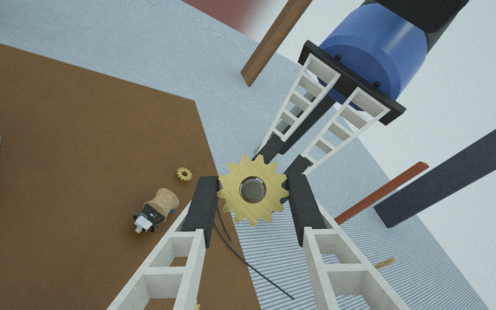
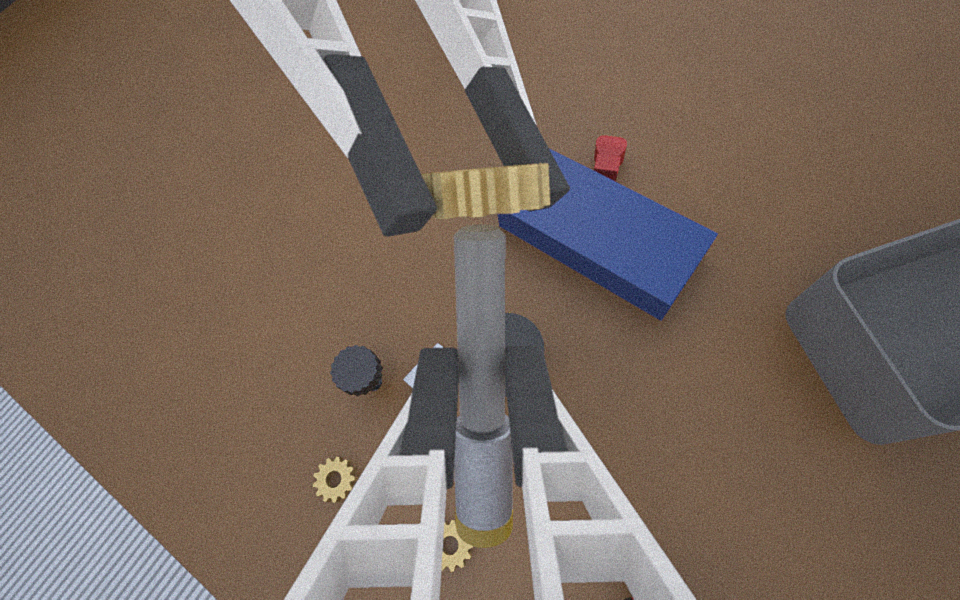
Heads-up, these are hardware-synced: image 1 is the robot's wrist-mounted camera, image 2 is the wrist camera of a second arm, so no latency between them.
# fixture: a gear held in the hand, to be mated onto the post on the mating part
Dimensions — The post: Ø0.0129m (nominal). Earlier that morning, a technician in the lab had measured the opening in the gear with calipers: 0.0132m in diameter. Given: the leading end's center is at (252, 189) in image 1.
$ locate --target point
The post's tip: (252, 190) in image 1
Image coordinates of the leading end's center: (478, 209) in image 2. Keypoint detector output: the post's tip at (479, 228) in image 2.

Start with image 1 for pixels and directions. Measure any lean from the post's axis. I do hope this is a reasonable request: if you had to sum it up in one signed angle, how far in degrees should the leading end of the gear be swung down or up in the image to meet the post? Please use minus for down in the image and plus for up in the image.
-5.9°
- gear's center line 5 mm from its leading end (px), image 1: (252, 189)
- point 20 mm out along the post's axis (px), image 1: (252, 185)
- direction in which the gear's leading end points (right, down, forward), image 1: [0.02, 0.13, 0.99]
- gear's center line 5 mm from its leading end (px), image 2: (476, 188)
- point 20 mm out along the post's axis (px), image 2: (477, 143)
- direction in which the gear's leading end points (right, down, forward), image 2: [0.08, 0.96, 0.26]
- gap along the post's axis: 4.6 mm
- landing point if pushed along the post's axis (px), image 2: (478, 228)
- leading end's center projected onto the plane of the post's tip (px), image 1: (252, 190)
